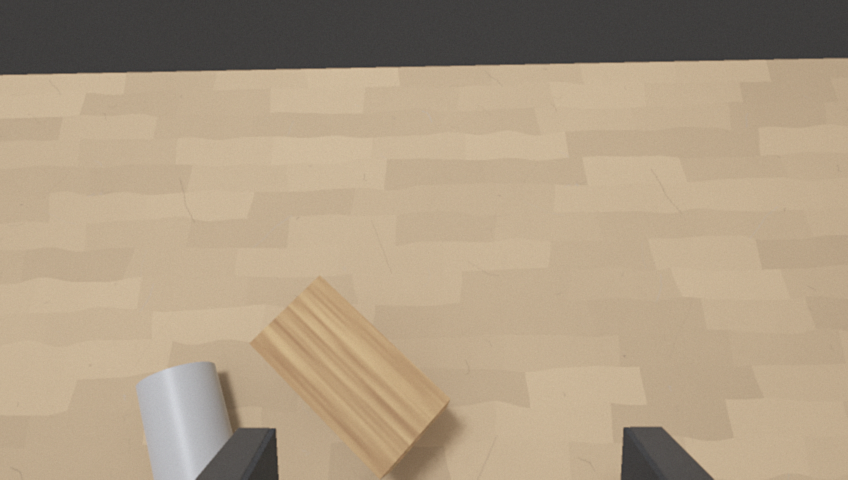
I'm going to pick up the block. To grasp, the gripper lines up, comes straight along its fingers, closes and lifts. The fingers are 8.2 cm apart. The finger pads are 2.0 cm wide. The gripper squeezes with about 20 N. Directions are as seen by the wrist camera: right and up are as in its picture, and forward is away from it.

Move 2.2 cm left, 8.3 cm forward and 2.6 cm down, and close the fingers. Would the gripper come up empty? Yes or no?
Yes
